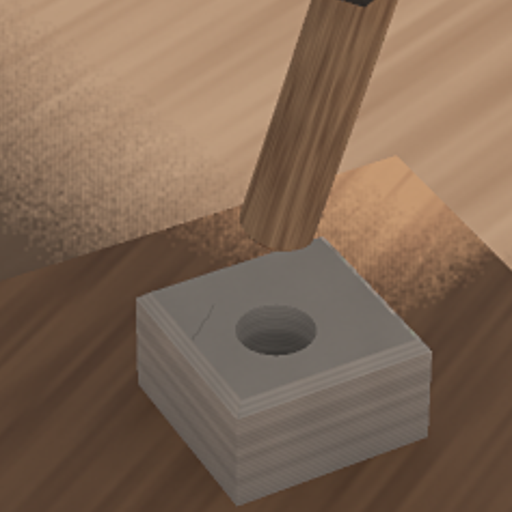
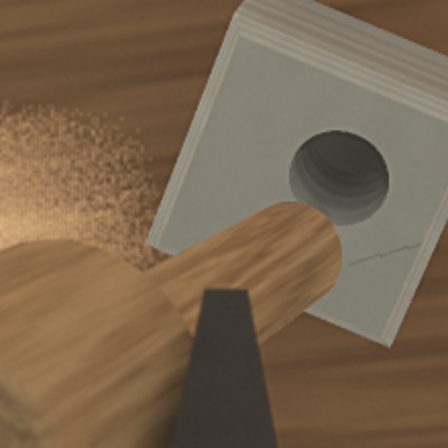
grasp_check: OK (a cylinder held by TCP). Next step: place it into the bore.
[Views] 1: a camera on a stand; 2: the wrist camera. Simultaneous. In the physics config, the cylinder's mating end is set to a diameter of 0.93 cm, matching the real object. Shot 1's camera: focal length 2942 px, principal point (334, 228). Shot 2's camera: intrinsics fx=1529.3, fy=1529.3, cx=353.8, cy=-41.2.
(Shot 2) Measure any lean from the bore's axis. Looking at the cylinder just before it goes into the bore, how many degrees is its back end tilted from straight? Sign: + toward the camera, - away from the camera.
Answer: +7.5°
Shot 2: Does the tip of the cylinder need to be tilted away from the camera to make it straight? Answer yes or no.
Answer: no
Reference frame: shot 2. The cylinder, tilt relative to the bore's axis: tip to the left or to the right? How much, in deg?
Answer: right, 13.0°
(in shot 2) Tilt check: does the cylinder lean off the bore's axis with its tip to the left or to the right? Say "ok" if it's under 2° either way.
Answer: right
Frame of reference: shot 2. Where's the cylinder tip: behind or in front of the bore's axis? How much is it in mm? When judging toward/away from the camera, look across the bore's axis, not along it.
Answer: behind, 2.7 mm
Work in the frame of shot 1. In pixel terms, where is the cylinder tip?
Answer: (274, 232)
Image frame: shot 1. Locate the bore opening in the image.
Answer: (275, 329)
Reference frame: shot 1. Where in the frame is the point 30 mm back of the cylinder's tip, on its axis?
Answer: (344, 28)
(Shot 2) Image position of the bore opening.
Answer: (338, 178)
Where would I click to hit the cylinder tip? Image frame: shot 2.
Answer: (296, 250)
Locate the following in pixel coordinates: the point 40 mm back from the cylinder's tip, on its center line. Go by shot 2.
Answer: (93, 379)
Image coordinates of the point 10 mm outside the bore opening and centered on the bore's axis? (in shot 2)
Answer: (323, 219)
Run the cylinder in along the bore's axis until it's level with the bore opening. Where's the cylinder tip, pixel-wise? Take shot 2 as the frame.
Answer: (317, 197)
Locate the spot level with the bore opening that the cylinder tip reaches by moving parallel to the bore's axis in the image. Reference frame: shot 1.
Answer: (273, 314)
